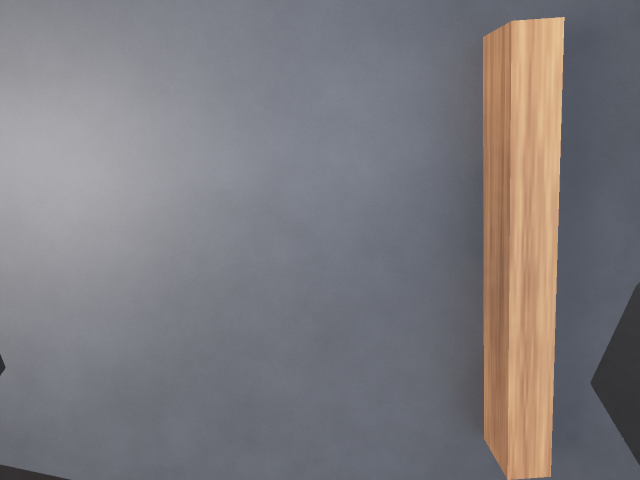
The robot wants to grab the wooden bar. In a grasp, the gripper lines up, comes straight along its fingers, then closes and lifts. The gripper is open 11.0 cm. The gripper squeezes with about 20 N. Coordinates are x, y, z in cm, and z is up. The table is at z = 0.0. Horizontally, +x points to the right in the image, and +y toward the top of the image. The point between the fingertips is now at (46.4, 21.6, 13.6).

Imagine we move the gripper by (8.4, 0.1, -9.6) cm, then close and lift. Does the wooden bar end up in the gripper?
No.
